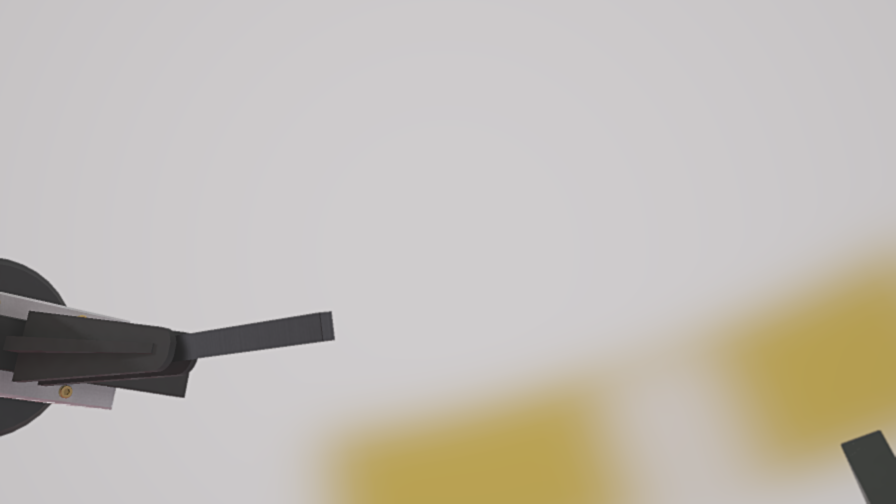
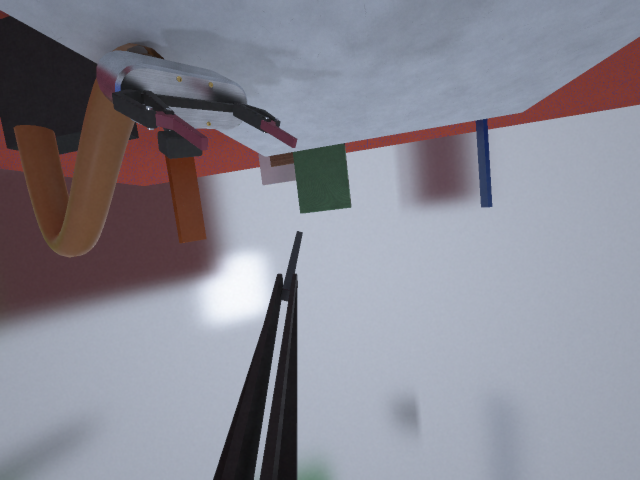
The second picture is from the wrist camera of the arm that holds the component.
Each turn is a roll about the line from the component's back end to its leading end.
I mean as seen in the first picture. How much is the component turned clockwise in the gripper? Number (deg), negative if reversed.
-16
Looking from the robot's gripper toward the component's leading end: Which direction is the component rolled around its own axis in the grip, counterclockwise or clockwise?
Clockwise
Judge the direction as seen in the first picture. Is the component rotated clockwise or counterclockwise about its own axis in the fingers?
Counterclockwise
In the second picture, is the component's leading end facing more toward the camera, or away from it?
Away
